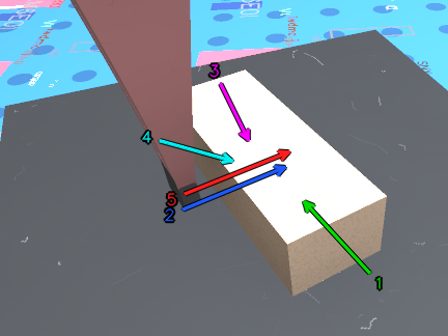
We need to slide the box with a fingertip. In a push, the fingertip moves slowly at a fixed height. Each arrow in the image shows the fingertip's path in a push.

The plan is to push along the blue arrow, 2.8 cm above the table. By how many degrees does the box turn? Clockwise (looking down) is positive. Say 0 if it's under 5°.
-20
